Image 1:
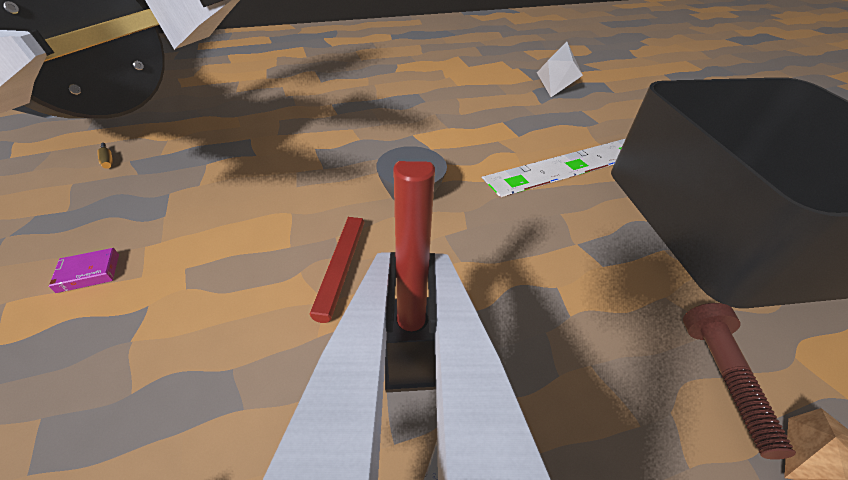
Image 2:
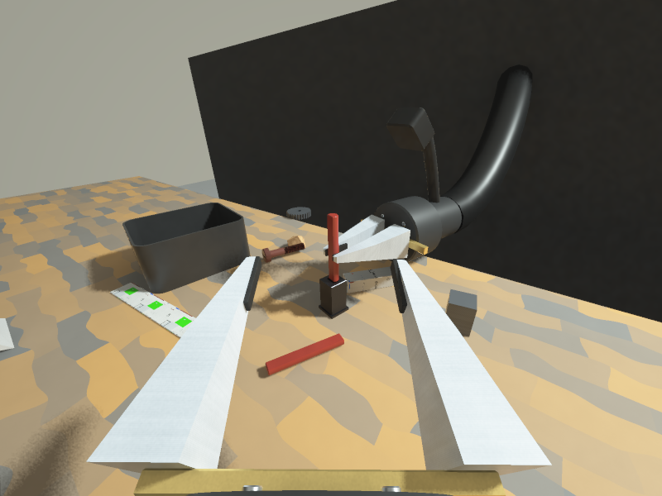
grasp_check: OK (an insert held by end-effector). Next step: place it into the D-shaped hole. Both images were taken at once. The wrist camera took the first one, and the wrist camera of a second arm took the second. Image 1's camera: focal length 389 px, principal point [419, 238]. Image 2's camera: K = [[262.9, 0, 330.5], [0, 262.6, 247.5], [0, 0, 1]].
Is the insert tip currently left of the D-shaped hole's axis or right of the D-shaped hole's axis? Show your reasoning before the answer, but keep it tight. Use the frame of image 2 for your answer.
Leading end at [333, 279], D-shaped hole at [332, 279]
Gap along the axis ≈ 0.2 mm
Pushed straight in, it lands at [333, 279]
Its miss has a component of 1.0 px right
Scale that way ≈ 0.89 px/mm
Offset = 1.0 / 0.89 = 1.1 mm
Final answer: Right
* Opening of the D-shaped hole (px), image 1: [412, 318]
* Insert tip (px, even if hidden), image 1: [411, 319]
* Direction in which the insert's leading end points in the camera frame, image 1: [-0.03, 0.71, 0.71]
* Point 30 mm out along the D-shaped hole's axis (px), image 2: [332, 256]
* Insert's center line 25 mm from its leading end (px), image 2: [333, 259]
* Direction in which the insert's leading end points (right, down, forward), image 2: [0.02, 0.89, 0.46]
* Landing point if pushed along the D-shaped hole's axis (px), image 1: [411, 320]

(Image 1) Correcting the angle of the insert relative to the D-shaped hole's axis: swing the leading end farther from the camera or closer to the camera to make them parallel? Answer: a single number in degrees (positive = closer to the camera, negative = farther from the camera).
0
